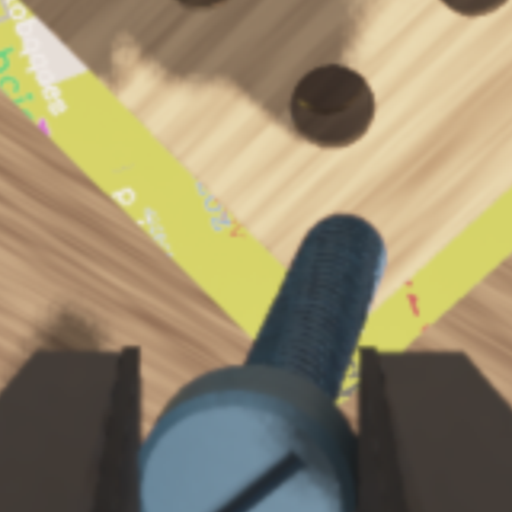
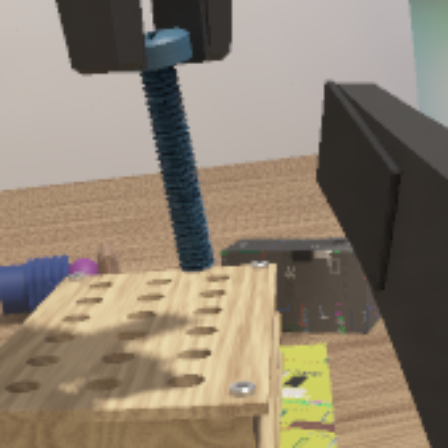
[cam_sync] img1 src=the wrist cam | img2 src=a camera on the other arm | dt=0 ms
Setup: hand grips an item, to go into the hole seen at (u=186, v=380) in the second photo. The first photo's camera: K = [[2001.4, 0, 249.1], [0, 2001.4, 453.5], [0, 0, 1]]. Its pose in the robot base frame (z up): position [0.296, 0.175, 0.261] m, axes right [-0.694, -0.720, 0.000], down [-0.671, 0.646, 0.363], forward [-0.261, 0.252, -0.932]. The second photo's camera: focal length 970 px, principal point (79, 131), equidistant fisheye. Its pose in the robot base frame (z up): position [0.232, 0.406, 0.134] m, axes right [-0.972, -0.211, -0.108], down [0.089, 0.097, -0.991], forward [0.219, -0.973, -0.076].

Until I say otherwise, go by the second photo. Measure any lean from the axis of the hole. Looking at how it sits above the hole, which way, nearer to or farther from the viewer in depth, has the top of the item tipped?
Toward the viewer

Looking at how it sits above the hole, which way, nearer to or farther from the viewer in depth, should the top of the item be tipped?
Away from the viewer

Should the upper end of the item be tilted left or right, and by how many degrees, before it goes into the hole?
Right, 6 degrees

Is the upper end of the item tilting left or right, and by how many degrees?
Left, 6 degrees

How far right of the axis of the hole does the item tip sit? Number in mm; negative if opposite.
5

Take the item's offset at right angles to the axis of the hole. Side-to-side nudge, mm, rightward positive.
-5 mm

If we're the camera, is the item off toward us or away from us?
toward us

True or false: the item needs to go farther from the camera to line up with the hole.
True
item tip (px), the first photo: (344, 252)
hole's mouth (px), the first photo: (332, 107)
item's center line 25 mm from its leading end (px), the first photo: (301, 356)
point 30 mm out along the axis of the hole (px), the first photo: (346, 176)
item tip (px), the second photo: (197, 266)
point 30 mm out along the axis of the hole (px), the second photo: (174, 253)
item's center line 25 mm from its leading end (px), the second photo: (175, 156)
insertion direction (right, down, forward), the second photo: [0.11, 0.99, 0.08]
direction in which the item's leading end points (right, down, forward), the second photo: [0.22, 0.95, 0.23]
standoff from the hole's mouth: 28 mm
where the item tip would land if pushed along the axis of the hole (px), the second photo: (208, 387)
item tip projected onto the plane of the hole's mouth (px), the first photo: (332, 179)

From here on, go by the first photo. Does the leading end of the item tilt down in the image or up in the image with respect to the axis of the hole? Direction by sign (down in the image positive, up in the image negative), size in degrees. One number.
-4

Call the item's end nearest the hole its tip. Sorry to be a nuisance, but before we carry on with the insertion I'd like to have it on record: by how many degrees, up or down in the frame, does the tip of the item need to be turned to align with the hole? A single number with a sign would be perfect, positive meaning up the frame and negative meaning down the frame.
-4°
